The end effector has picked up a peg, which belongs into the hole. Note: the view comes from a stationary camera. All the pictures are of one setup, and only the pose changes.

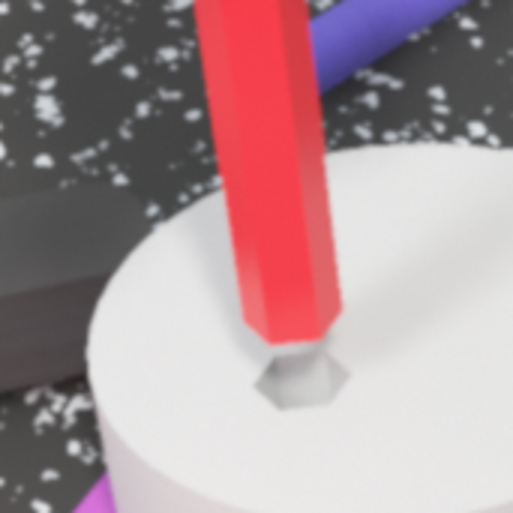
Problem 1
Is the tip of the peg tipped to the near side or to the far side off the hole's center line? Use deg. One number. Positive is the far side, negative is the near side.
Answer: 0

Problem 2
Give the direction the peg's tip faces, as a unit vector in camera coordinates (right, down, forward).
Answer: [0.11, 0.79, 0.60]

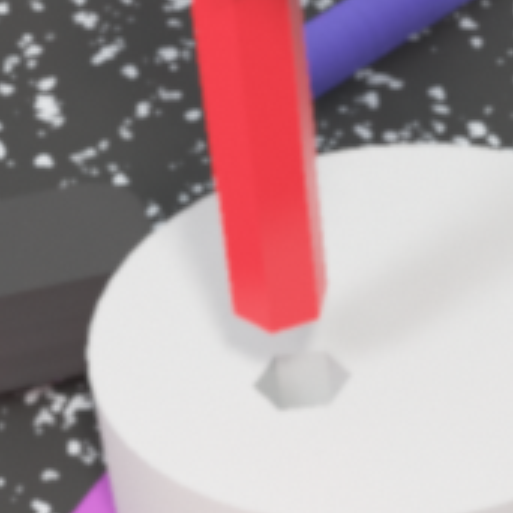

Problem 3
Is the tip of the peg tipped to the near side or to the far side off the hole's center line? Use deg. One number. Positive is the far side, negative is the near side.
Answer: +6

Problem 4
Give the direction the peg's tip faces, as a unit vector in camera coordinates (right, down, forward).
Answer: [0.09, 0.73, 0.68]
